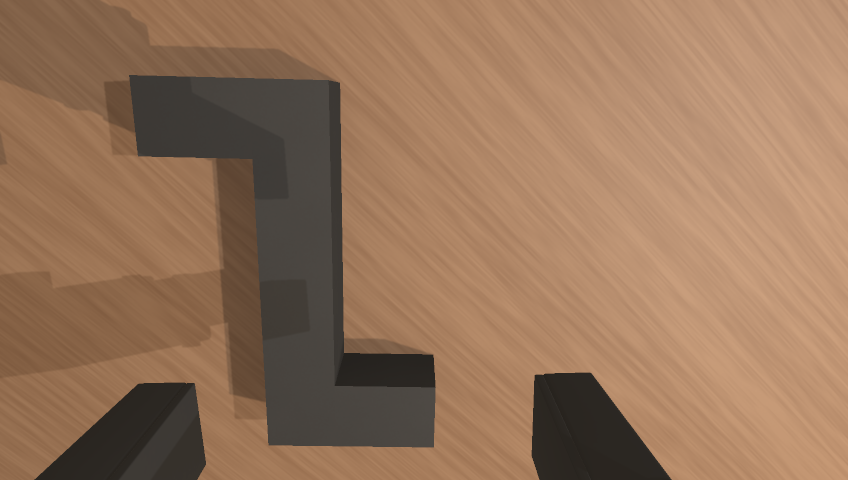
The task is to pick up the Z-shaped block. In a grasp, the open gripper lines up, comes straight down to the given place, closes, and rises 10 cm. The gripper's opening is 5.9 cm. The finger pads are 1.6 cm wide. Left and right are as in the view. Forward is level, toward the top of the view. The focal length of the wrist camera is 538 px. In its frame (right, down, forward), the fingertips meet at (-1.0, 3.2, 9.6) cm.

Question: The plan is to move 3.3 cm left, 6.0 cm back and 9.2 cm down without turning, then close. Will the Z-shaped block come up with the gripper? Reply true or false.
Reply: false

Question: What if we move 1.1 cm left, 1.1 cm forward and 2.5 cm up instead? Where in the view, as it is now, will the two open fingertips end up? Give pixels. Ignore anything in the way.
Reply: (27, 460) and (492, 448)

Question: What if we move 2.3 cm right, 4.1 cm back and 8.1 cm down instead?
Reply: (370, 392) and (542, 388)

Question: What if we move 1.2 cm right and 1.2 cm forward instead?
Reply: (263, 361) and (604, 353)

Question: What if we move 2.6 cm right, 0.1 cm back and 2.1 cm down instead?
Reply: (360, 373) and (632, 366)
